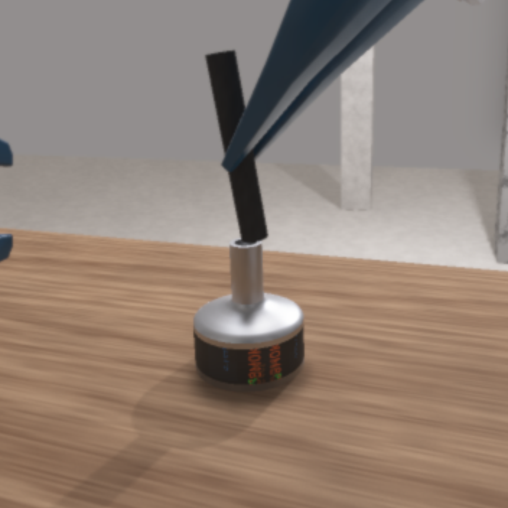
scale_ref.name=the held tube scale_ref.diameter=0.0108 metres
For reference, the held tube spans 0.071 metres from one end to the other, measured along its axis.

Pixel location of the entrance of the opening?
(245, 242)
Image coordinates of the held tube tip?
(254, 237)
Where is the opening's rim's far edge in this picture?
(245, 238)
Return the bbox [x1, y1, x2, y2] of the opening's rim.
[234, 238, 257, 245]
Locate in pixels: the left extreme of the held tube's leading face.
(241, 239)
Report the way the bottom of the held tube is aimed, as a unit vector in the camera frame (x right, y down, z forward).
[0.16, 0.94, 0.31]
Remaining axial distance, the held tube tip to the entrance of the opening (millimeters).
23.2 mm
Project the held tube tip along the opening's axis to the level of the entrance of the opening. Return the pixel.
(256, 292)
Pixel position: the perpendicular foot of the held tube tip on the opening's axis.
(243, 198)
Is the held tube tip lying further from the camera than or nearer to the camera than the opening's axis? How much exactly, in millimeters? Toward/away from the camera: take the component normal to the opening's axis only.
Unclear from this view: somewhere between 71.0 mm nearer and 60.0 mm nearer. A closer look or another angle would help.
